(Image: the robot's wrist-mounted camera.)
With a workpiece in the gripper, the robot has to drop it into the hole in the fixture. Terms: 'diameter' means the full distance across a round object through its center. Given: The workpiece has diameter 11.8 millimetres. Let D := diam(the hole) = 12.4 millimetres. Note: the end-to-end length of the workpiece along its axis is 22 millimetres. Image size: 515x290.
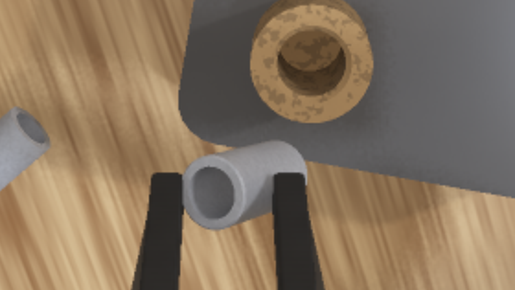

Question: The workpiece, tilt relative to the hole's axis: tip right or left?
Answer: Right
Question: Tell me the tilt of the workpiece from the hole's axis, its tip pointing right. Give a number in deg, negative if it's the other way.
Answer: 26
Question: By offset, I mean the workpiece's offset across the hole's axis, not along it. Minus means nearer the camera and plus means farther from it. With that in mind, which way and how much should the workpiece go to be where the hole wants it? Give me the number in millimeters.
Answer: -16 mm
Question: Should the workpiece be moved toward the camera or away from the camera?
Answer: toward the camera
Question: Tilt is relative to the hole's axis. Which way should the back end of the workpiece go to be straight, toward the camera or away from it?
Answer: Away from the camera, by 12°.
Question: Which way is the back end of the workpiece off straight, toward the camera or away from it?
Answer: Toward the camera, by 12°.
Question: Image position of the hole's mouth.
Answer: [311, 64]
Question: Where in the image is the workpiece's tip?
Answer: [276, 174]
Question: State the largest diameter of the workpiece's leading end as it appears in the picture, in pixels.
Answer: 68
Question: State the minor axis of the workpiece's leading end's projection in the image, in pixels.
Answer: 60
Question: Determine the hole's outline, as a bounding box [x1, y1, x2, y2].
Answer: [276, 31, 346, 97]
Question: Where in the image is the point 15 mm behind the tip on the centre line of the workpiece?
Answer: [234, 186]
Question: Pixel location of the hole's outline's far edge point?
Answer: [311, 97]
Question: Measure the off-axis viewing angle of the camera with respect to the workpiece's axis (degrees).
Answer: 28
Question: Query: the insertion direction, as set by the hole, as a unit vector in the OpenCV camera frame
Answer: [0.05, -0.27, 0.96]
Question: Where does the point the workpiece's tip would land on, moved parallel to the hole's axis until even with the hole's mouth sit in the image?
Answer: [277, 149]
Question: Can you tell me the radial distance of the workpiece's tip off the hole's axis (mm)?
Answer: 17
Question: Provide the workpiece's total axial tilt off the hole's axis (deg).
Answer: 28
